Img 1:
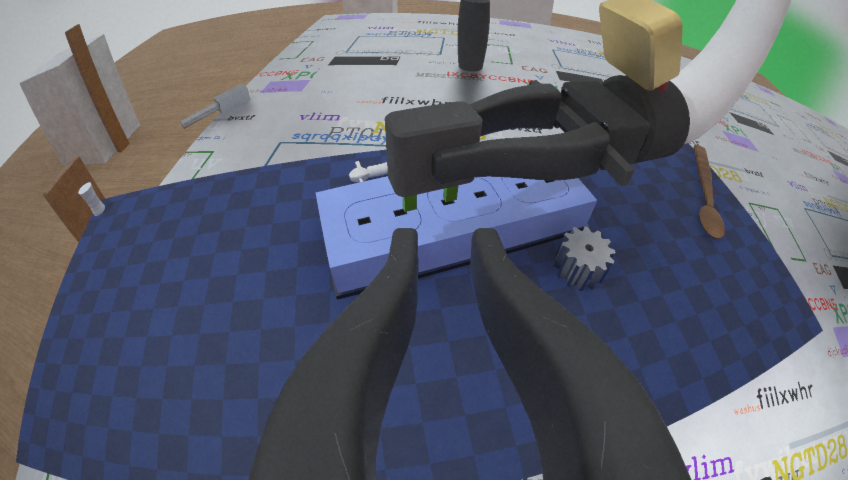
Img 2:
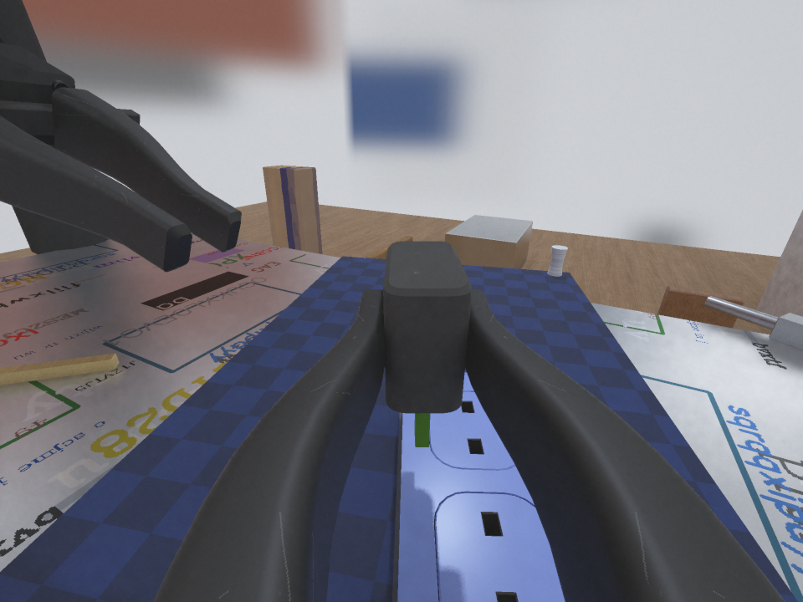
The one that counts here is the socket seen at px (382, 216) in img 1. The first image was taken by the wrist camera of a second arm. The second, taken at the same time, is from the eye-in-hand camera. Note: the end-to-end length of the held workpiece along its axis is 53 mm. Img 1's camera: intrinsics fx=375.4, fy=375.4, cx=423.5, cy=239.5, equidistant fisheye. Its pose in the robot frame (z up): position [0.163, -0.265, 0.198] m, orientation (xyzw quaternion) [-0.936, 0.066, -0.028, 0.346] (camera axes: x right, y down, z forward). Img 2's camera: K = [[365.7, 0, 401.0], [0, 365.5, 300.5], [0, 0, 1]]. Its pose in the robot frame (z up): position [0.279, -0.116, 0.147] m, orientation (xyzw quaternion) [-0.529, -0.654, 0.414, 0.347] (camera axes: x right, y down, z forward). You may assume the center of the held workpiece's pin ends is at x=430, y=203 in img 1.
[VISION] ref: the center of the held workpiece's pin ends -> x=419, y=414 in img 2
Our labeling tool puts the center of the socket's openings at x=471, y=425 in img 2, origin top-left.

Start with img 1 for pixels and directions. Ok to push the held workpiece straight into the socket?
No. Shift the held workpiece 27 mm to the left and 16 mm further from the camera. Then slide it straight in.
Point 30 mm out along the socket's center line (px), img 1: x=378, y=177
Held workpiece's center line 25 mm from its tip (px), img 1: x=431, y=166
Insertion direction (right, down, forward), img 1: [-0.01, 0.65, 0.76]
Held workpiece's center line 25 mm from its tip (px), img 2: x=421, y=349
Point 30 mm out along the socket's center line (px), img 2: x=478, y=363
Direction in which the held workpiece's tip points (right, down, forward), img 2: [0.00, 0.91, 0.42]
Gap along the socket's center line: 24 mm
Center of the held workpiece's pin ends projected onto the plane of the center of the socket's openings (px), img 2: x=417, y=467
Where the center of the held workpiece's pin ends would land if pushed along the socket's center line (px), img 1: x=429, y=234
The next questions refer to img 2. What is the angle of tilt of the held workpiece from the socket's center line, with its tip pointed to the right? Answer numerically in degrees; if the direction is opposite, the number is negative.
0.8
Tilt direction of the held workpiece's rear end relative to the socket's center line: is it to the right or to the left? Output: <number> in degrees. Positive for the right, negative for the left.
-0.8
